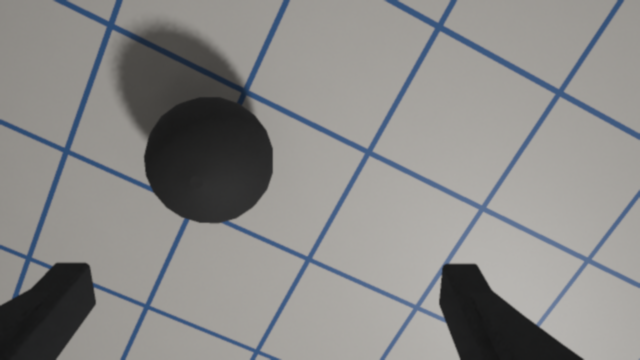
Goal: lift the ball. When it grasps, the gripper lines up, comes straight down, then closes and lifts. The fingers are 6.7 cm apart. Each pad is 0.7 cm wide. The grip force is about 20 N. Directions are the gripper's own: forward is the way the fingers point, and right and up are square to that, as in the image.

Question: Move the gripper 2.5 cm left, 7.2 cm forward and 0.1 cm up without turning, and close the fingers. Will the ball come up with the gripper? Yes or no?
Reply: Yes
